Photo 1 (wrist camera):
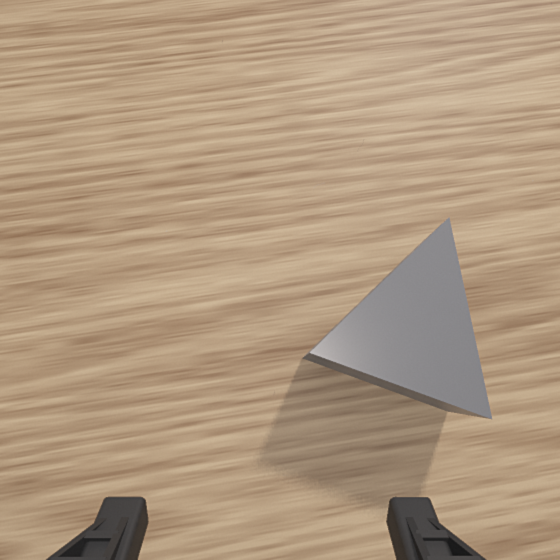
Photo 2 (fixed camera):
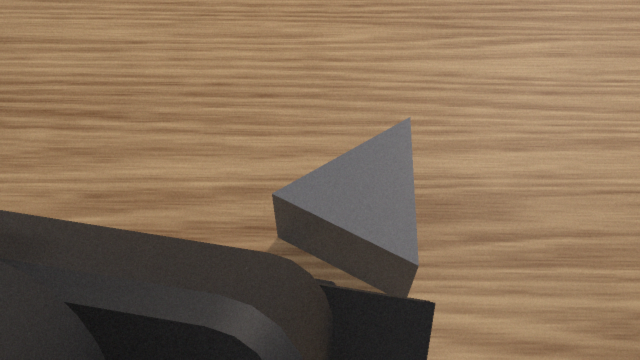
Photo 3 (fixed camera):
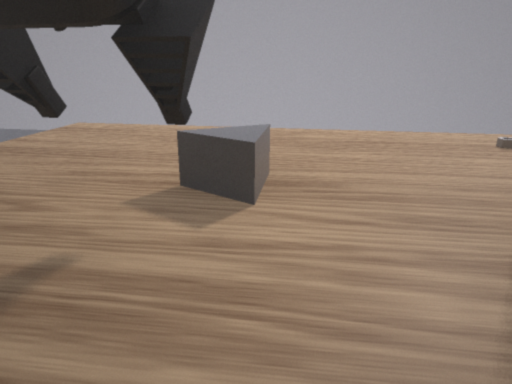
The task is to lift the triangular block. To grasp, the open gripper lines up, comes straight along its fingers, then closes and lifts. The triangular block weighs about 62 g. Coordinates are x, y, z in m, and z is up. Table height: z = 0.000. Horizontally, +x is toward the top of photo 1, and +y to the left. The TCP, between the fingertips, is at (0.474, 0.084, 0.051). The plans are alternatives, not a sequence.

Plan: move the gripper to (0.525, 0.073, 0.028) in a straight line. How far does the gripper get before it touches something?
About 0.036 m

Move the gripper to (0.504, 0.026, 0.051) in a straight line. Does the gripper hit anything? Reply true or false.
false

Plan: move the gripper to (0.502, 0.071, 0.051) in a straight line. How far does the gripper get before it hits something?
All the way
